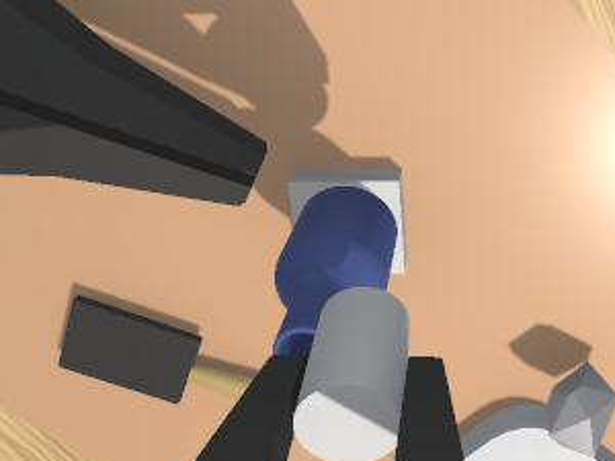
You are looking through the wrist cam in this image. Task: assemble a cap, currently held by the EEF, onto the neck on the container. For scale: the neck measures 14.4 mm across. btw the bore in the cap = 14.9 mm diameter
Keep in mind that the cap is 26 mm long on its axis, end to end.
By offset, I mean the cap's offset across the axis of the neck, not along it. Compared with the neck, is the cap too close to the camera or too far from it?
Too close
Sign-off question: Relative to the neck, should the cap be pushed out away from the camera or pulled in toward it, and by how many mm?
Out away from the camera, 12.7 mm
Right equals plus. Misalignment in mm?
9.8 mm
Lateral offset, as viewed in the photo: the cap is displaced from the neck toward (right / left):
Right
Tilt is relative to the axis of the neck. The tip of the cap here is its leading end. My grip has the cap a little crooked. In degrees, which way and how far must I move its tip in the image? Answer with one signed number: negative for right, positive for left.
-2°
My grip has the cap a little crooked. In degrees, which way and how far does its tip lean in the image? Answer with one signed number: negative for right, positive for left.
2°
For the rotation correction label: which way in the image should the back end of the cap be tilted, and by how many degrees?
Left, 2°
